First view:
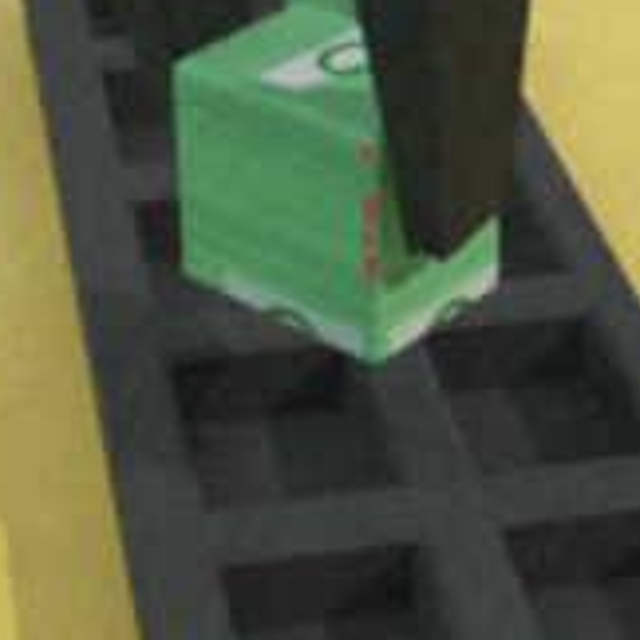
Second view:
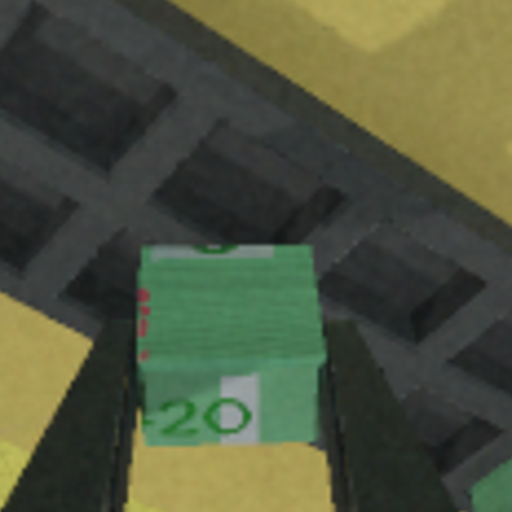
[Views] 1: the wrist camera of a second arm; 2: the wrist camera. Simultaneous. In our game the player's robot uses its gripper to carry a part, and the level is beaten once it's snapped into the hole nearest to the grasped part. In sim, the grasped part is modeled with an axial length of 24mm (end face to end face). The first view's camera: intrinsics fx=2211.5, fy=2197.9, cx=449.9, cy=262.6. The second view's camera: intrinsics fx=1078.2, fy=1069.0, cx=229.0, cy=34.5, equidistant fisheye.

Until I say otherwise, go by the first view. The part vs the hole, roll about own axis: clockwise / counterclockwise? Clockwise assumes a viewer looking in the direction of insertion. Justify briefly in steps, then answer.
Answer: Across its leading end, its midline runs from (255, 249) to (430, 328)
Matched to the hole, that would run from (318, 230) to (364, 350)
So it's rolled about 38° counterclockwise
=> Counterclockwise
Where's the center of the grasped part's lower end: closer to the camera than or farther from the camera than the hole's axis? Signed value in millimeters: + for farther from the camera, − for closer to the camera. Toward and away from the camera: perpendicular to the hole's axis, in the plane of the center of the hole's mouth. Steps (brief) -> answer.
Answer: The first view: leading end at (340, 287), hole at (279, 415)
The second view: leading end at (225, 286), hole at (249, 201)
Let g be the gap along the axis, d the offset away from the first view's camera, and s the offset to the right in the first view
s ≈ 6.0 mm
In the first view it looks 11.9 mm out along the axis: 0.8 g + 0.6 d - 0.01 s = 11.9
In the second view it looks -4.0 mm across the axis (right is positive): 0.64 d - 0.77 s = -4.0
Solving: g = 14.2 mm, d = 1.0 mm
=> +1.0
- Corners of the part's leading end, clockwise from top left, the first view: (199, 281), (308, 218), (482, 294), (375, 364)
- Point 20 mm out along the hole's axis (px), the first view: (274, 242)
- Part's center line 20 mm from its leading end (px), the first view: (338, 100)
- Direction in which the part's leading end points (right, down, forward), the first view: [-0.02, 0.85, 0.52]
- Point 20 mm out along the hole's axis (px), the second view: (253, 288)
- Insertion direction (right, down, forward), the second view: [-0.01, -0.49, 0.87]
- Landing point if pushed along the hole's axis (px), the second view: (224, 225)
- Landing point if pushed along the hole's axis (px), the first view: (340, 408)
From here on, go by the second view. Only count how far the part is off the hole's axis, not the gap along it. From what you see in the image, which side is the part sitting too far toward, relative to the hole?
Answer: The left
